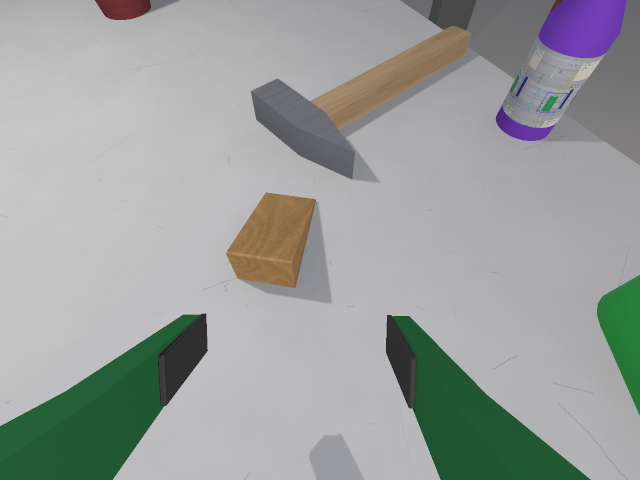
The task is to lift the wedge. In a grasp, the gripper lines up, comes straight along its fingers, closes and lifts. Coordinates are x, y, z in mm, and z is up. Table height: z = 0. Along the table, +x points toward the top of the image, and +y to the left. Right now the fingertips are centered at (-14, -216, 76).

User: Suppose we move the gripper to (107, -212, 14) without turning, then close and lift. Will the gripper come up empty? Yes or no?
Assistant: Yes
